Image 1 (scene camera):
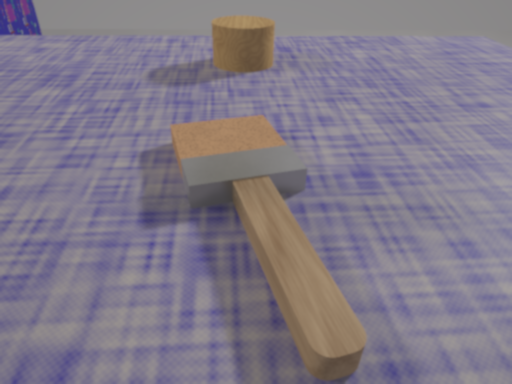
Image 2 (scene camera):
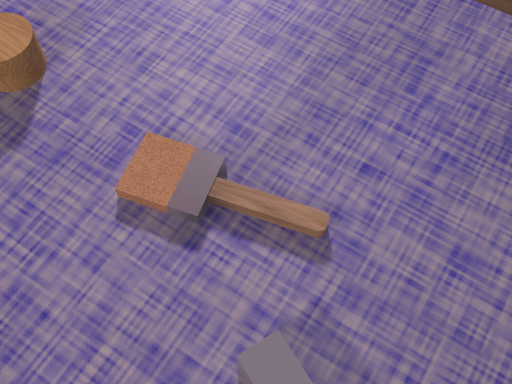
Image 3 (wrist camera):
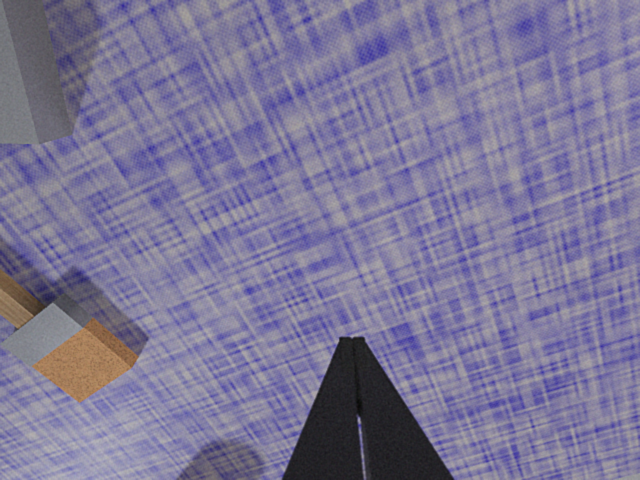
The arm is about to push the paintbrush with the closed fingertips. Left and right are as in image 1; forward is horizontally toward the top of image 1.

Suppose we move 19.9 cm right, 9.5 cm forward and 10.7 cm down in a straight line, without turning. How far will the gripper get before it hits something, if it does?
All the way
